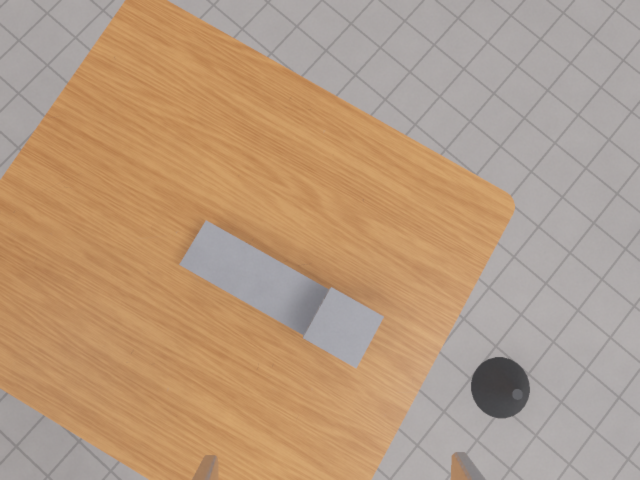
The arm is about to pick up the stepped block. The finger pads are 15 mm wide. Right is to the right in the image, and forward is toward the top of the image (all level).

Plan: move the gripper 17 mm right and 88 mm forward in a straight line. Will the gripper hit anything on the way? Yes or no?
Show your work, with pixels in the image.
Path of the gripper's tip: (335, 473) to (382, 206)
Height above the table: 194 mm to 194 mm
Nothing is in the way.
Answer: No
